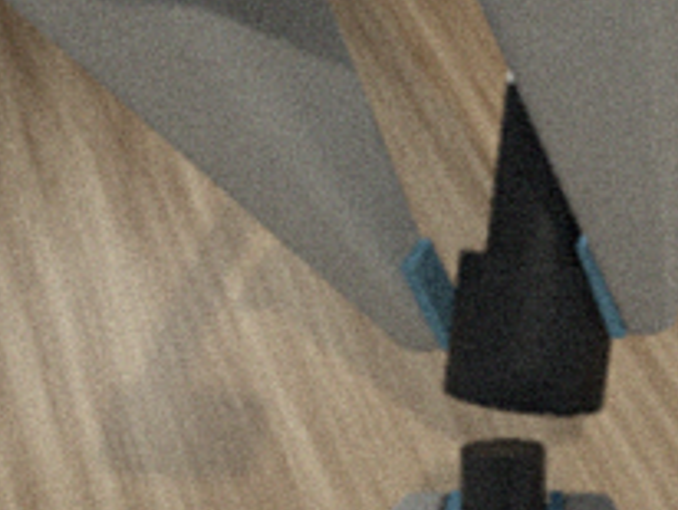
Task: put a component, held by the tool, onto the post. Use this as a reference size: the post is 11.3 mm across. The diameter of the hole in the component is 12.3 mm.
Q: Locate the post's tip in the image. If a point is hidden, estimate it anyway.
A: (502, 447)
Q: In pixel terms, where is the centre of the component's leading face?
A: (523, 399)
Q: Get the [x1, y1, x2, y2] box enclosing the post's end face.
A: [459, 438, 545, 457]
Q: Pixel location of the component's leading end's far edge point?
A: (522, 386)
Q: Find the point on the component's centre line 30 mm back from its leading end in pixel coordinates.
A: (551, 185)
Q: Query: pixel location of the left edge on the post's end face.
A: (459, 448)
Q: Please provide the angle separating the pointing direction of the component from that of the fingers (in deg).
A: 39°
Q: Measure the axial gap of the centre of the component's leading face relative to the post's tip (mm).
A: 4.9 mm
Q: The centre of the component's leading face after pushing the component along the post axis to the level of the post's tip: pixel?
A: (523, 433)
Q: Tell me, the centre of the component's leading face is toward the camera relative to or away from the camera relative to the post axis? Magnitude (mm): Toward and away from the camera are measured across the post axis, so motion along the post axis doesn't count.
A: Away, 8.3 mm
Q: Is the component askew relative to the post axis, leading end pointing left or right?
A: Left
